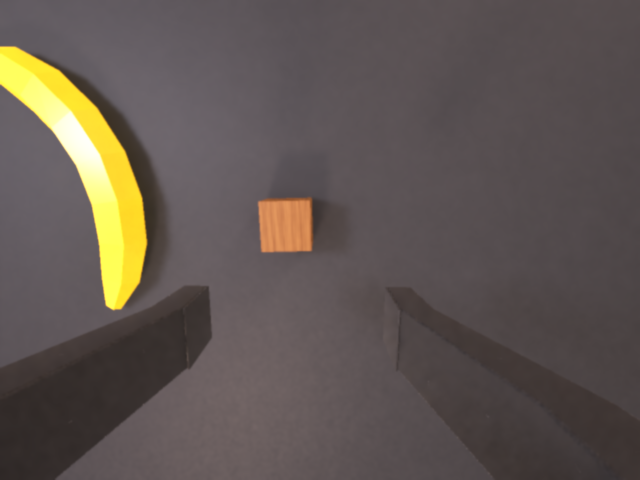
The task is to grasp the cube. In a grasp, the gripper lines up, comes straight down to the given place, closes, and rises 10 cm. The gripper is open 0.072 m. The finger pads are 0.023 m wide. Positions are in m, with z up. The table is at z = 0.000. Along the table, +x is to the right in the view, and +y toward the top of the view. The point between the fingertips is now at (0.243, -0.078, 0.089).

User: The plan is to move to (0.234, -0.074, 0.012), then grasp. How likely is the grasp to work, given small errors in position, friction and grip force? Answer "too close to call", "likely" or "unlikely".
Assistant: too close to call
